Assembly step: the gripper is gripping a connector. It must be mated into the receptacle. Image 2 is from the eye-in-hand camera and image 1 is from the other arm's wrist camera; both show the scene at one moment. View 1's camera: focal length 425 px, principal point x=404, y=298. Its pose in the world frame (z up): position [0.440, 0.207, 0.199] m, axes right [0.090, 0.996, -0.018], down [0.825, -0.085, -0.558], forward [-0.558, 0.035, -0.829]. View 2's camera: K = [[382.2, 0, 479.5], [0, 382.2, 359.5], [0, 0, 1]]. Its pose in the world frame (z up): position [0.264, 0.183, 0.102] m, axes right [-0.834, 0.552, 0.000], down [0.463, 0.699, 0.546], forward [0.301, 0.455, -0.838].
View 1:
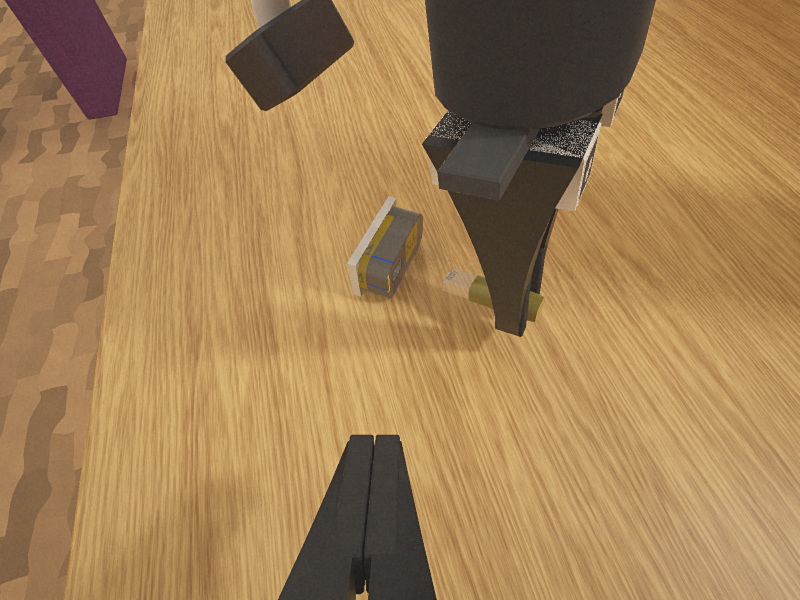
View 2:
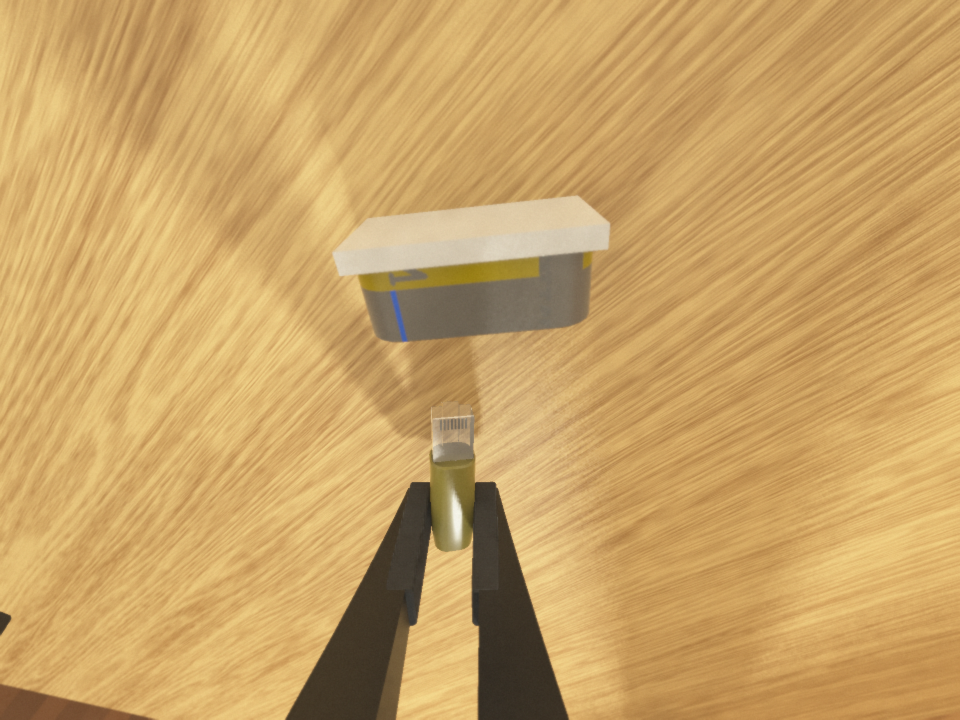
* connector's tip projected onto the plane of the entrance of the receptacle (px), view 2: x=436, y=324
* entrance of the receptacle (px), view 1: x=396, y=270
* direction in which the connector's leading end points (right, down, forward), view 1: [-0.85, -0.32, 0.41]
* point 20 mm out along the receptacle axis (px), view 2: x=437, y=385
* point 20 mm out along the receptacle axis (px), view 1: x=431, y=281
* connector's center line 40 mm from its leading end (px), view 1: x=521, y=303
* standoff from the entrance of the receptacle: 27.7 mm
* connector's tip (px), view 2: x=452, y=410
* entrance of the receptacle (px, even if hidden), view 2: x=424, y=321
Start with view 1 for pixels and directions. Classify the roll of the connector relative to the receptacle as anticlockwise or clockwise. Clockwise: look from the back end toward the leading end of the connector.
clockwise
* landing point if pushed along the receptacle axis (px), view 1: x=398, y=263
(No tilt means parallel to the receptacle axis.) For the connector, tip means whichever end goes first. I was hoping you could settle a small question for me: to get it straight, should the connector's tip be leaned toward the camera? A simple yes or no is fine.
Yes
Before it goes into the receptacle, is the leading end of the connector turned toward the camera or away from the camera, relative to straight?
away
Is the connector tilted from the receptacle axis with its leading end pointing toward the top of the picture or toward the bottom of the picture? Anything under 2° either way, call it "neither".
neither
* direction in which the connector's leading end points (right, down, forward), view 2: [0.03, -0.91, -0.41]
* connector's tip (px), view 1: x=447, y=279
